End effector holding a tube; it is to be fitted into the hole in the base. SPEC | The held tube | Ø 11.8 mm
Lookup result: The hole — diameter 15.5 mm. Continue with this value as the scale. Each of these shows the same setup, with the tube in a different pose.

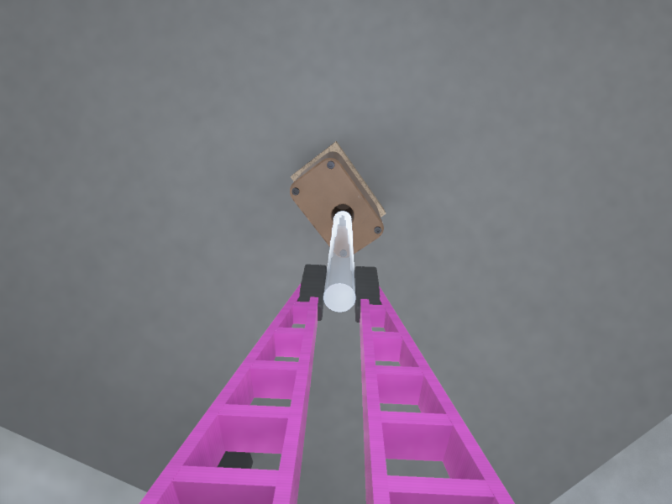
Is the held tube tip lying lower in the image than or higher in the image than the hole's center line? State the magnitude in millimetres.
0.0 mm
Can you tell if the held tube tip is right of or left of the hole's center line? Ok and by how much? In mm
0.0 mm
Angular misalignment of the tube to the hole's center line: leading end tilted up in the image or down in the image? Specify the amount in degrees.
0°
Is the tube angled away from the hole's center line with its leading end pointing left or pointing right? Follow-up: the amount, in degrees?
0°
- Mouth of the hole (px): x=342, y=215
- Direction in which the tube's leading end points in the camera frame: [0.03, -0.35, 0.94]

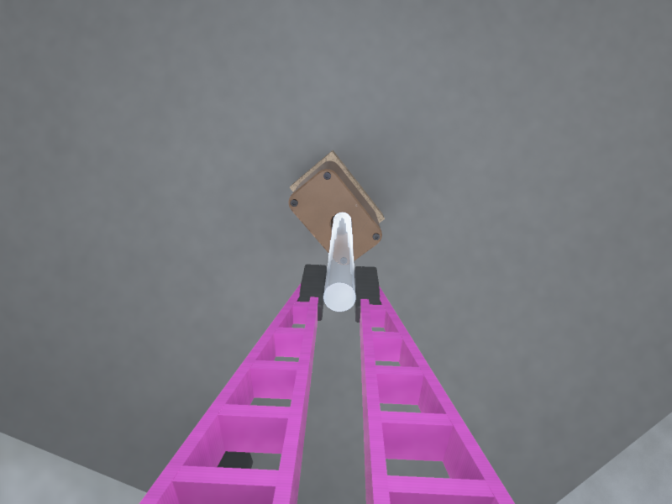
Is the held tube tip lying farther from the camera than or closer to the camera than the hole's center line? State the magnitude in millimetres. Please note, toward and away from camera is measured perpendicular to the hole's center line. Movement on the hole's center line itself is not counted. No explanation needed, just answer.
6.4 mm closer
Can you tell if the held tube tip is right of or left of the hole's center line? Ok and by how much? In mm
0.6 mm right
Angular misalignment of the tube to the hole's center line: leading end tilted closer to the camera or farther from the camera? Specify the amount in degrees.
0°
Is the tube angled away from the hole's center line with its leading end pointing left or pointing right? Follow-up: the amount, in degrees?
0°
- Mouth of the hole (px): x=341, y=224
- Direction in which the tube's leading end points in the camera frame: [0.03, -0.34, 0.94]

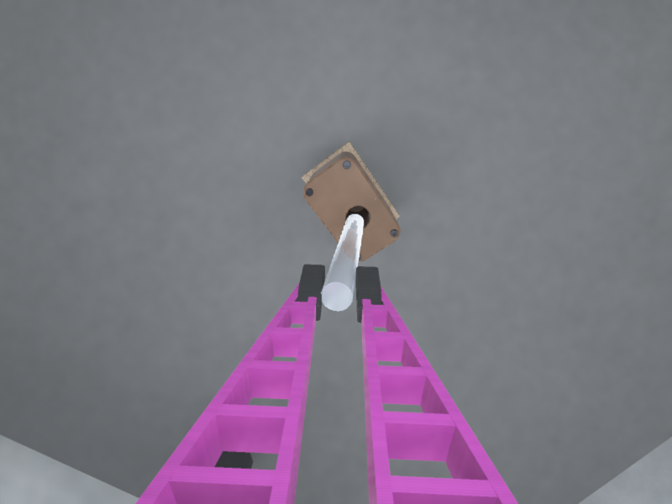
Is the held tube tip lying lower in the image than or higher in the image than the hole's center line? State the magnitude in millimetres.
2.8 mm lower
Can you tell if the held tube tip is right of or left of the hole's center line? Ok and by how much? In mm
1.9 mm left
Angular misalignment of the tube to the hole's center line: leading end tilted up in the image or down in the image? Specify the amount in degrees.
1° down
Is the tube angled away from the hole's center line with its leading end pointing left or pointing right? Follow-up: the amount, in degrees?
5° right
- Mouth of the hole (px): x=357, y=217
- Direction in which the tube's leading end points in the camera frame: [0.11, -0.33, 0.94]

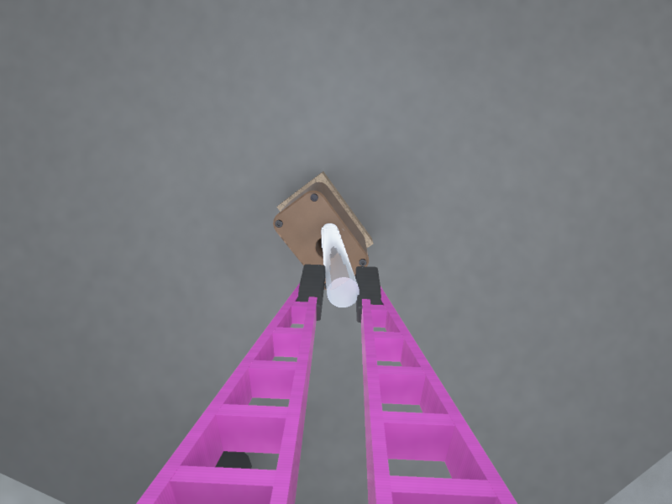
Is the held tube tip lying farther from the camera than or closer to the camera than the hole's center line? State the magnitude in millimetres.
11.3 mm closer
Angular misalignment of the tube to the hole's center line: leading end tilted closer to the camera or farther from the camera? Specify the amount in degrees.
3° farther
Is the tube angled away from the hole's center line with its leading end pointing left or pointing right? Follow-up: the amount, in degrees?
5° left
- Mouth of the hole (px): x=326, y=247
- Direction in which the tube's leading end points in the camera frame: [-0.06, -0.26, 0.96]

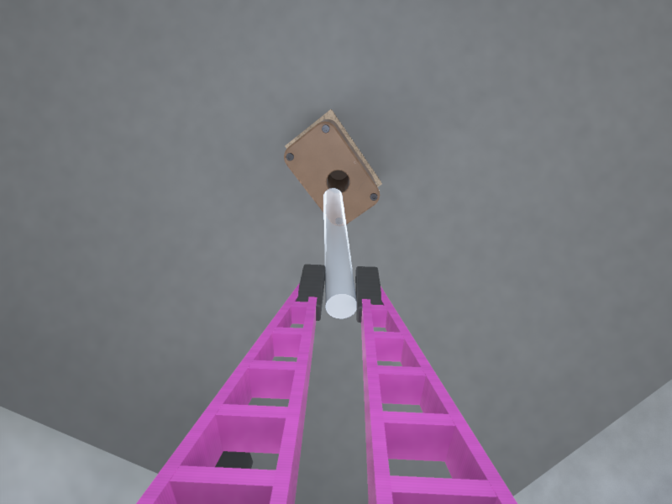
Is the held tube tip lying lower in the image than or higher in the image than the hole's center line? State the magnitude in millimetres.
6.0 mm lower
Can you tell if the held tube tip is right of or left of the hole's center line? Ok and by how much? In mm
3.1 mm left
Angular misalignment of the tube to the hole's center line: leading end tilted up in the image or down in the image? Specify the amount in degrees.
9° up
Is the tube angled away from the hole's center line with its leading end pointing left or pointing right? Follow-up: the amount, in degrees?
3° left
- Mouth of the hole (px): x=338, y=182
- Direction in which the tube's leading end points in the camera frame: [-0.04, -0.51, 0.86]

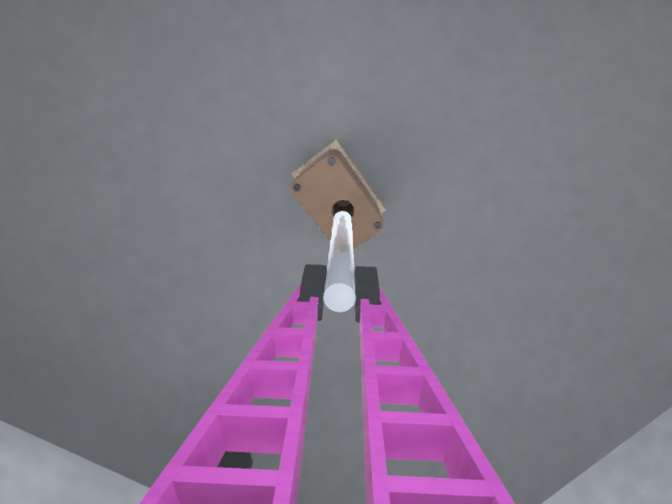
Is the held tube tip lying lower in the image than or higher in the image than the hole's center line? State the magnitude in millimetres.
1.7 mm lower
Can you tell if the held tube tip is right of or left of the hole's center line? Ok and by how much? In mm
0.2 mm left
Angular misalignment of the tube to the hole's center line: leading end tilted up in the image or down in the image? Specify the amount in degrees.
0°
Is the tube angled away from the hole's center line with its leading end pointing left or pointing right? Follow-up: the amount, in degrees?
0°
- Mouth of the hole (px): x=343, y=211
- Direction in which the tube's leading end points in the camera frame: [0.03, -0.35, 0.94]

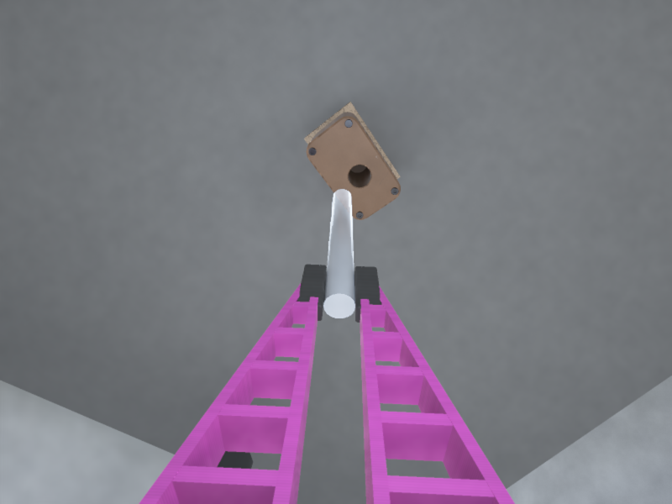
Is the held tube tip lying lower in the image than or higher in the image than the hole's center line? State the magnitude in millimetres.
8.7 mm lower
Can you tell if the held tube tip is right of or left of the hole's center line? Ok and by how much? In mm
11.5 mm left
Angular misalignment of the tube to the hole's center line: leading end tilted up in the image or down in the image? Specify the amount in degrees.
6° up
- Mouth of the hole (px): x=359, y=176
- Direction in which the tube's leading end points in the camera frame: [0.02, -0.51, 0.86]

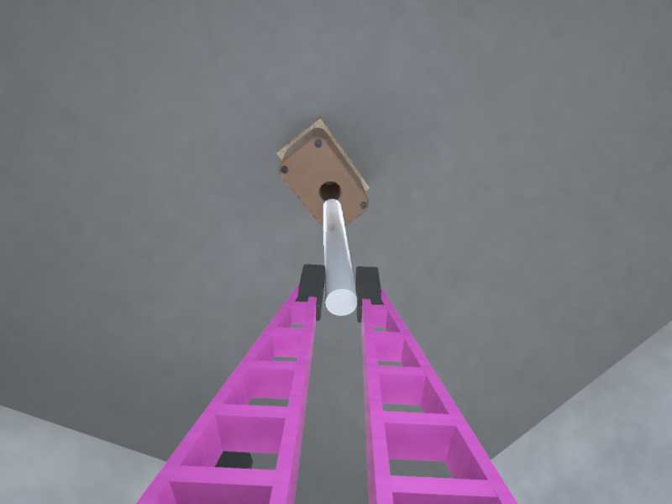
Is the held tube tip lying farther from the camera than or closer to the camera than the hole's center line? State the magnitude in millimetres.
1.8 mm farther
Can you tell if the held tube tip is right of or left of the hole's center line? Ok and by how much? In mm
0.3 mm right
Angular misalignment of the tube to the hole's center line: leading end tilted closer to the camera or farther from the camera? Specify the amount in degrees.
0°
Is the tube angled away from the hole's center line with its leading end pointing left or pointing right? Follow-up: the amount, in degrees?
0°
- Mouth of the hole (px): x=330, y=192
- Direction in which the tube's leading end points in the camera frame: [-0.04, -0.44, 0.90]
